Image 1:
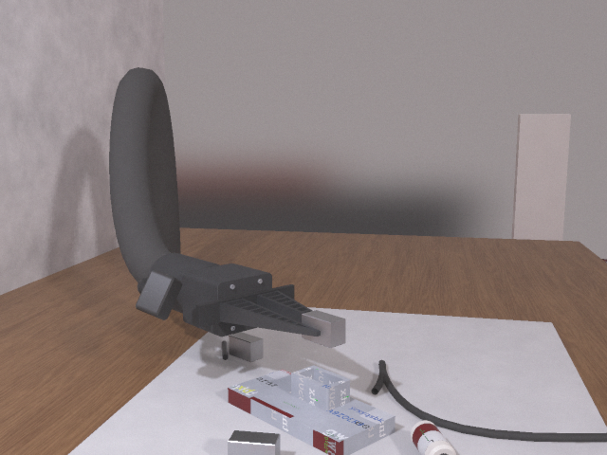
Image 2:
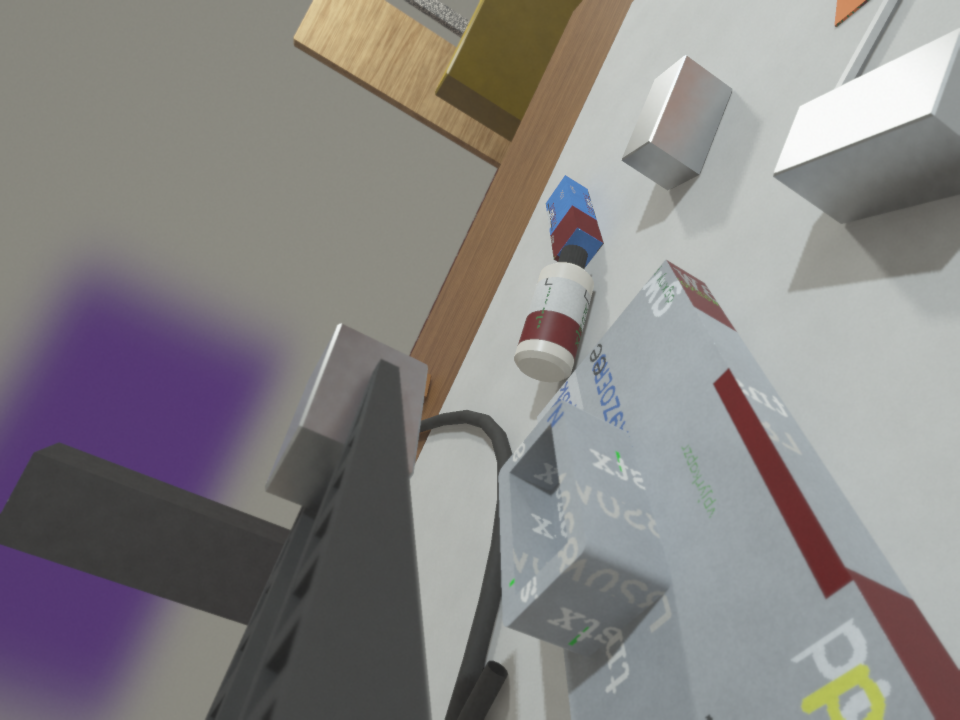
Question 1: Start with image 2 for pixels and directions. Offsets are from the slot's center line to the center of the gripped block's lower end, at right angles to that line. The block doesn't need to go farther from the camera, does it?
No, it doesn't.
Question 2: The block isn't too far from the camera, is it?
Yes, it is.
